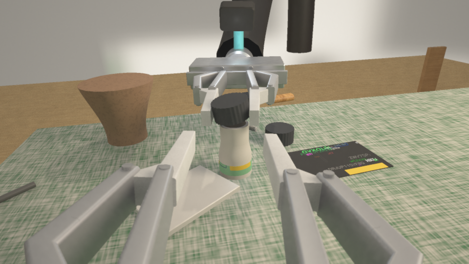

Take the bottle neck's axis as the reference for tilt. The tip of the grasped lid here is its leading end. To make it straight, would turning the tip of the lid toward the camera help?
Yes
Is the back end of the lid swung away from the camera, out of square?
No
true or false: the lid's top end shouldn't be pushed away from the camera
false
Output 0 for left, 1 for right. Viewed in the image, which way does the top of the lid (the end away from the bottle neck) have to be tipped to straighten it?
1
